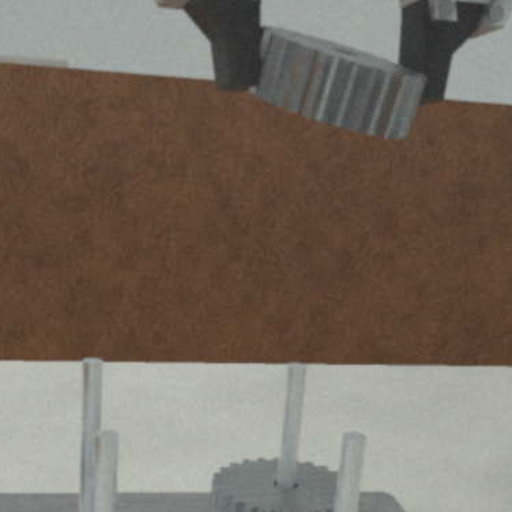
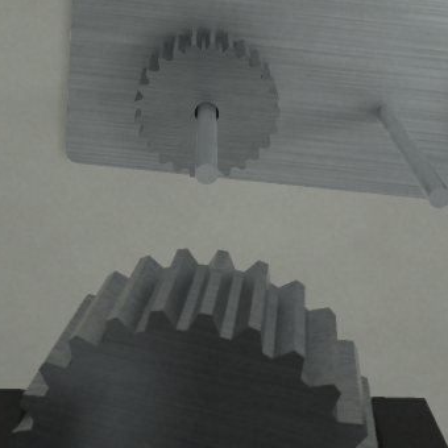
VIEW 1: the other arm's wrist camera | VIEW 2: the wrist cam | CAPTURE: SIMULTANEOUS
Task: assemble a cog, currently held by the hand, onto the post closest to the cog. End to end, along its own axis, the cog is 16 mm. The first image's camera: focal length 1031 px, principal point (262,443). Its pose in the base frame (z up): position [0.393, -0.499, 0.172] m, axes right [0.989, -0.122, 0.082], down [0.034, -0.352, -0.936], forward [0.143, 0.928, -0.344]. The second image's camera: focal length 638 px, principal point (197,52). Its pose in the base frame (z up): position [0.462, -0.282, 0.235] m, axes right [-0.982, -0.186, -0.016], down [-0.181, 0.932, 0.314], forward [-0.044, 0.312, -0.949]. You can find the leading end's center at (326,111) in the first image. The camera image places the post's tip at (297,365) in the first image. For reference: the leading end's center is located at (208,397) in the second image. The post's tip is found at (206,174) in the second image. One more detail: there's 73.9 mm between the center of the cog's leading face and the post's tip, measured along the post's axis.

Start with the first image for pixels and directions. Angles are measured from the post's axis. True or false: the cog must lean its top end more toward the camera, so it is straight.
False

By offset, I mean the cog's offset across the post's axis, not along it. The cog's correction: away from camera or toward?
Away from the camera.

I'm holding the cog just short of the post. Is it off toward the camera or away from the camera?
It's off toward the camera.

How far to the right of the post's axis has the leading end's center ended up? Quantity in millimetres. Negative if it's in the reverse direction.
1.1

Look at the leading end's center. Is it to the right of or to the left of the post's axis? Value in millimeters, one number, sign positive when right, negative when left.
1.1
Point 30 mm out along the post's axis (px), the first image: (306,267)
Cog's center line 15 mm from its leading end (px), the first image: (342,55)
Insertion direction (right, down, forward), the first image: [-0.08, 0.94, 0.34]
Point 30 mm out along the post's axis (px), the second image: (206,243)
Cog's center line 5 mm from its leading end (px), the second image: (202,421)
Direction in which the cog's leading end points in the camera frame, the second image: [0.17, -0.15, 0.97]
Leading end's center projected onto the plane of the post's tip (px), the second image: (208,159)
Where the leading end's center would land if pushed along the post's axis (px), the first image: (300,369)
